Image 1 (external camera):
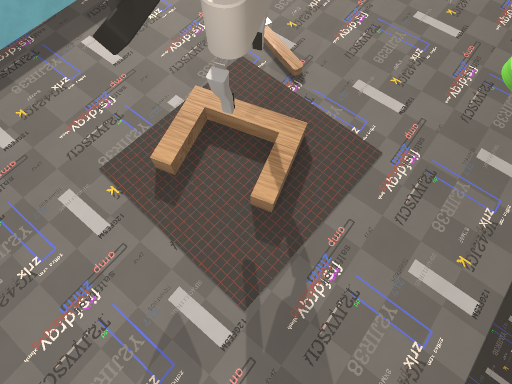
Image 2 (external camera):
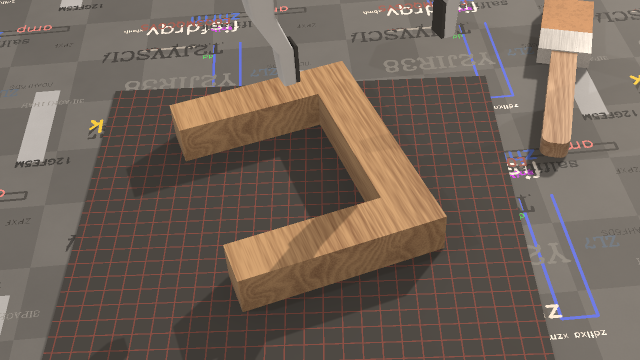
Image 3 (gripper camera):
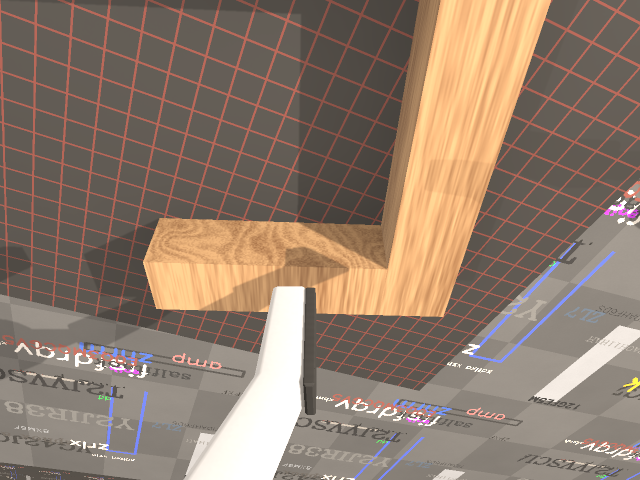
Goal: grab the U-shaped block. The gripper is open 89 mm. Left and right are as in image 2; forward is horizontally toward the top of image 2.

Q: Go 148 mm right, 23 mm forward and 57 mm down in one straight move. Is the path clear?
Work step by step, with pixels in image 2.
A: Path of the gripper's tip: (368, 55) to (600, 99)
Height above the table: 88 mm to 30 mm
Nothing is in the way.
Answer: Yes.
